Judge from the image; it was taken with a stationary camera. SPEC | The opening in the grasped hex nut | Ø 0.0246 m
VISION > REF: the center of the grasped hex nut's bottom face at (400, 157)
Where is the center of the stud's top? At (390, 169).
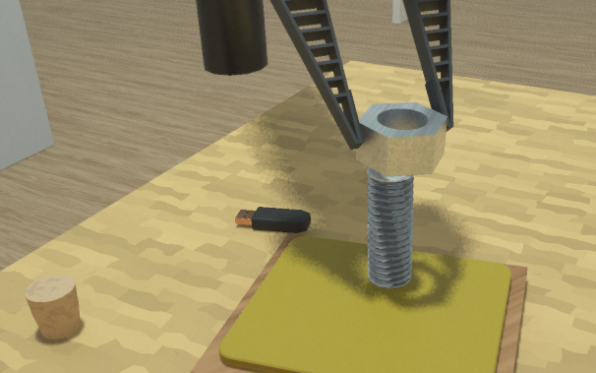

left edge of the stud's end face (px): (368, 168)
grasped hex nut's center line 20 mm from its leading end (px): (402, 119)
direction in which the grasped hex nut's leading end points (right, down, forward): [-0.02, 0.85, 0.52]
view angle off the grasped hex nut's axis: 63°
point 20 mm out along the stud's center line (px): (390, 131)

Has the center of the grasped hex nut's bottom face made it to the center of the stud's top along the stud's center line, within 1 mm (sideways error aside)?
no
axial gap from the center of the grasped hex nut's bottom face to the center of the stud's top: 7 mm
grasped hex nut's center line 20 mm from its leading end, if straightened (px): (400, 119)
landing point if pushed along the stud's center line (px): (400, 169)

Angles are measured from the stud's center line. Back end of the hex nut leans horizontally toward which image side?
Right

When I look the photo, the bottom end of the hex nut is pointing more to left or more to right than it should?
left
